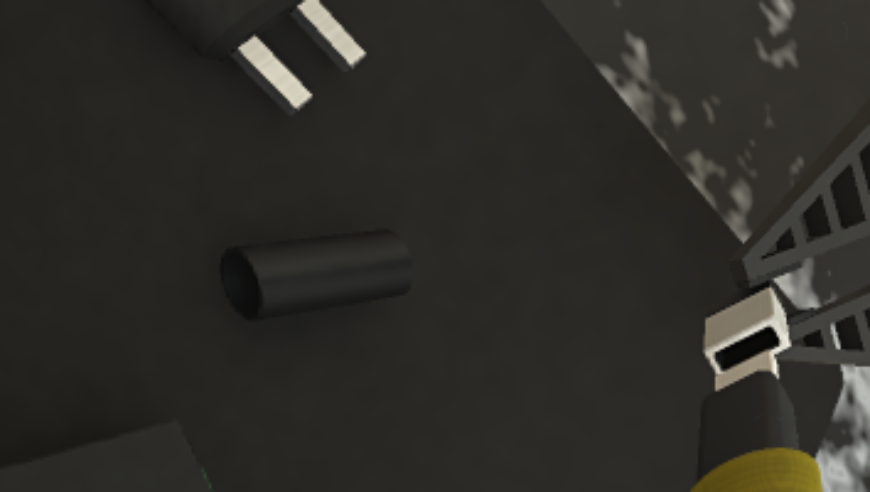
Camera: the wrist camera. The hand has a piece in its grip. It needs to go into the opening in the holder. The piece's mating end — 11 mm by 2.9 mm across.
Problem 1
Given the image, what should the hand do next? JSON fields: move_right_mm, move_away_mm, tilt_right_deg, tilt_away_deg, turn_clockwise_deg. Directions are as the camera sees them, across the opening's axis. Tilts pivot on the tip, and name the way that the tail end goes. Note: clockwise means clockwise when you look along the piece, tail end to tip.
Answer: {"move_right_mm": 0.3, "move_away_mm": 0.0, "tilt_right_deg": 0, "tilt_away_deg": 0, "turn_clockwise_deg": 0}

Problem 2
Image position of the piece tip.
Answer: [746, 369]

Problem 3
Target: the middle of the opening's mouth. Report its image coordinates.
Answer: [747, 349]

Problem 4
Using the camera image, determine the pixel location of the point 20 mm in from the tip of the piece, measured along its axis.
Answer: [747, 413]

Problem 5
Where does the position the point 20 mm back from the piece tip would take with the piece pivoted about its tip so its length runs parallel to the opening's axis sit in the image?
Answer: [748, 413]

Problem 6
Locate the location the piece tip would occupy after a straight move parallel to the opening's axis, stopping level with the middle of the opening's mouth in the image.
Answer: [745, 349]

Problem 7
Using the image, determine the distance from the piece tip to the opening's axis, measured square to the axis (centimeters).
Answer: 0.0
